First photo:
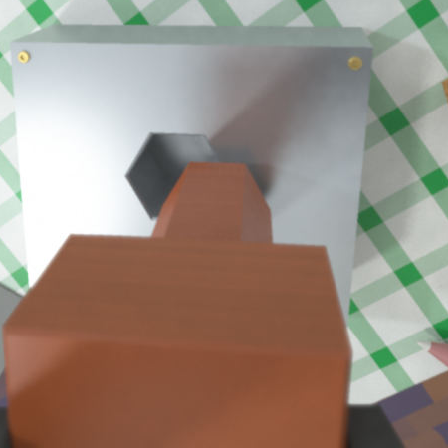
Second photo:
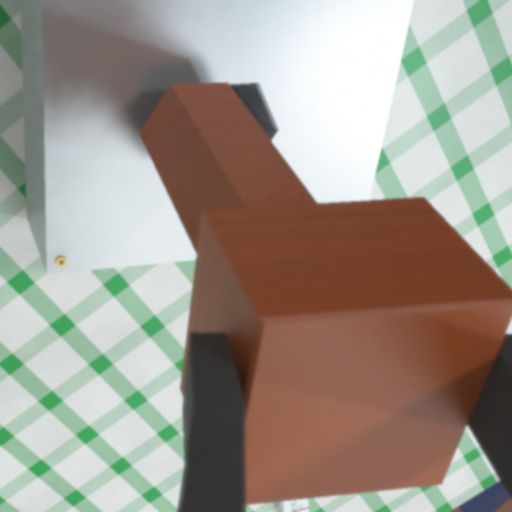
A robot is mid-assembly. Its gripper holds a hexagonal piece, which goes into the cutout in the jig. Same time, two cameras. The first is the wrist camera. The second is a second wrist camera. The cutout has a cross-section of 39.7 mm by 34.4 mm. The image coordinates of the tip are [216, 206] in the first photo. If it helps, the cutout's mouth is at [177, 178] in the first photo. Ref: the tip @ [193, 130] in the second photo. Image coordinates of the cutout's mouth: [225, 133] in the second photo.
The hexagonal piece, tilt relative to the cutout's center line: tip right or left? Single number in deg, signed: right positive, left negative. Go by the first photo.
-2
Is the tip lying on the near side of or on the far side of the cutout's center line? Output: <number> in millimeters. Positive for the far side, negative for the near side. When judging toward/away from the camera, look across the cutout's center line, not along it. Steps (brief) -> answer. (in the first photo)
The first photo: tip at [216, 206], cutout at [177, 178]
The second photo: tip at [193, 130], cutout at [225, 133]
Let g be the gap along the axis, d the offset away from the first photo's camera, and s the offset to the right in the first photo
s ≈ 17.4 mm
In the first photo it looks 3.1 mm out along the axis: 0.38 g + 0.92 d - 0.08 s = 3.1
In the second photo it looks -8.8 mm out along the axis: 0.49 g - 0.37 d - 0.79 s = -8.8
Solving: g = 10.5 mm, d = 0.5 mm
Answer: +0.5
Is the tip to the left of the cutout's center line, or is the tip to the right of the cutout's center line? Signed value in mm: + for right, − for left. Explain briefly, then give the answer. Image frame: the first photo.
Tip at [216, 206], cutout at [177, 178]
Gap along the axis ≈ 10.5 mm
Pushed straight in, it lands at [219, 196]
Its miss has a component of 45.5 px right
Scale that way ≈ 2.61 px/mm
Offset = 45.5 / 2.61 = 17.4 mm
Answer: +17.4
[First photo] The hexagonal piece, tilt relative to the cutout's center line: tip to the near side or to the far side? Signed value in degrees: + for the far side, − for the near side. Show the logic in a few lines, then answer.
Tip at [216, 206]
50 mm back along its center line: [207, 260]
If it were straight, that would be at [197, 269]
The difference has a component of 12.0 px to the near side
At about 2.94 px/mm, that's 12.0 / 2.94 = 4.1 mm
Its back end leans asin(4.1 / 50) = 5° that way, so its tip points to the far side
Answer: +5
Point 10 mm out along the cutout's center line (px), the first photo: [173, 188]
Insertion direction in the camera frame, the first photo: [0.22, -0.33, 0.92]
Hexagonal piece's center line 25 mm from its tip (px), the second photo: [212, 162]
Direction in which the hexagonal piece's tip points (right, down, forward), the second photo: [-0.15, -0.63, 0.76]
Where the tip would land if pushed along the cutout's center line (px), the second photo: [184, 119]
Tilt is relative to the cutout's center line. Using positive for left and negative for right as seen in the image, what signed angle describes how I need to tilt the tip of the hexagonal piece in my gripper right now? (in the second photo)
3°
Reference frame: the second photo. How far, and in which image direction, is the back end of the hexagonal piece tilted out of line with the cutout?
3° to the left
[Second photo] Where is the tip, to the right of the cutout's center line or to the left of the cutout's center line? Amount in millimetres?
16.3 mm left
